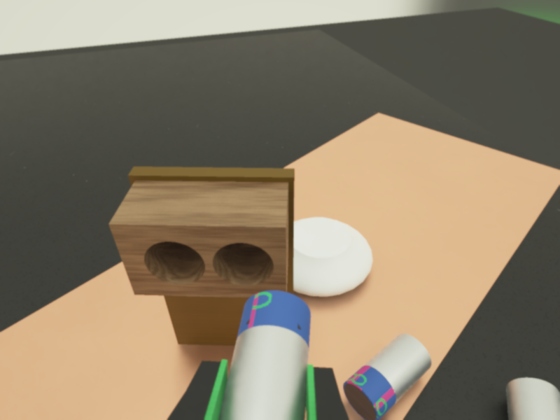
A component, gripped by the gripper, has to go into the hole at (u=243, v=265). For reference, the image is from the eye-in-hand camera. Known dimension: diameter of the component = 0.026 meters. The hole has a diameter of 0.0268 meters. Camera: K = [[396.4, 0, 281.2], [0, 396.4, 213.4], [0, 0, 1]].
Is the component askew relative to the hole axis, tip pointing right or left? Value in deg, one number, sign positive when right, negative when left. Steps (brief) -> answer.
Tip at [277, 312]
30 mm back along its center line: [266, 386]
If it were straight, that would be at [272, 387]
The difference has a component of 5.9 px left
At about 3.06 px/mm, that's 5.9 / 3.06 = 1.9 mm
Its tail end leans asin(1.9 / 30) = 4° that way, so its tip points right
Final answer: 4
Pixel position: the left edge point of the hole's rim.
[212, 262]
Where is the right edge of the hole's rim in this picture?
[273, 268]
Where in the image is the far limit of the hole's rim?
[241, 286]
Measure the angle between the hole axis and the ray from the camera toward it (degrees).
46
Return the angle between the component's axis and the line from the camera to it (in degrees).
52
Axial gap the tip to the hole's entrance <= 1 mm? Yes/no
no
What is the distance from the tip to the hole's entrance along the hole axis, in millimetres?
24.7
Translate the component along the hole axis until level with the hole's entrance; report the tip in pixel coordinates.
[280, 266]
